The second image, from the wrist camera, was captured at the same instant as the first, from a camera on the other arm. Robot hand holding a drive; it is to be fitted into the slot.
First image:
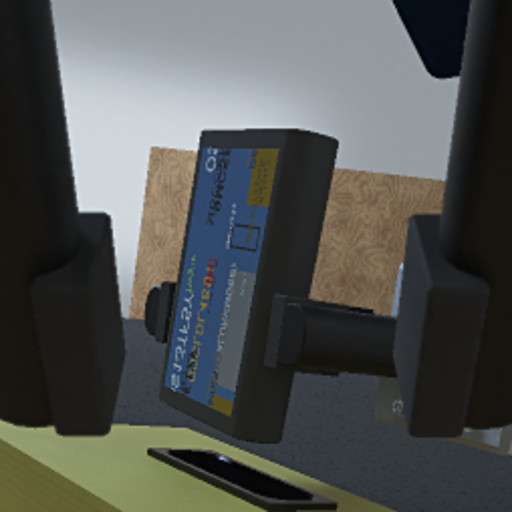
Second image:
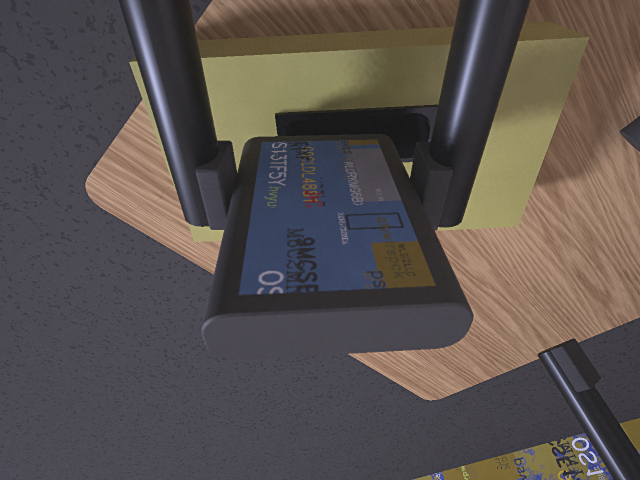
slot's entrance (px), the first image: (236, 473)
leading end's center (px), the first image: (215, 419)
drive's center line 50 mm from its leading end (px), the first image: (246, 242)
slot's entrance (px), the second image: (357, 139)
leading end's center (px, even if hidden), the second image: (319, 154)
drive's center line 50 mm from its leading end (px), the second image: (329, 243)
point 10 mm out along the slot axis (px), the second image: (359, 151)
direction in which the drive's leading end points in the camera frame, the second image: [-0.07, -0.65, 0.76]
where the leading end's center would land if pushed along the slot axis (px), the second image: (318, 139)
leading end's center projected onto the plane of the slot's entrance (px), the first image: (209, 460)
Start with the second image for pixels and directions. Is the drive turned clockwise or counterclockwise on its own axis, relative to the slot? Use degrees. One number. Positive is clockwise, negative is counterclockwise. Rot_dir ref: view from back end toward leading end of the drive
3
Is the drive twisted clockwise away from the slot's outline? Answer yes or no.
Yes
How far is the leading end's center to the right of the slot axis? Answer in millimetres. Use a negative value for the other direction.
-14.7
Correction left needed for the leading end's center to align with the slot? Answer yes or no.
no
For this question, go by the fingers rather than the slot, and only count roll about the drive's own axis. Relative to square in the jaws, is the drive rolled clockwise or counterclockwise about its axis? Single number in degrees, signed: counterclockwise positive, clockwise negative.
0
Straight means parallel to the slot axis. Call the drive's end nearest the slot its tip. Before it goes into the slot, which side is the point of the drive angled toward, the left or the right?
It's angled toward the left.
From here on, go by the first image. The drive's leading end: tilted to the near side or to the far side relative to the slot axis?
far side
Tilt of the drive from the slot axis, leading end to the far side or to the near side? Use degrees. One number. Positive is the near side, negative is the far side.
-2
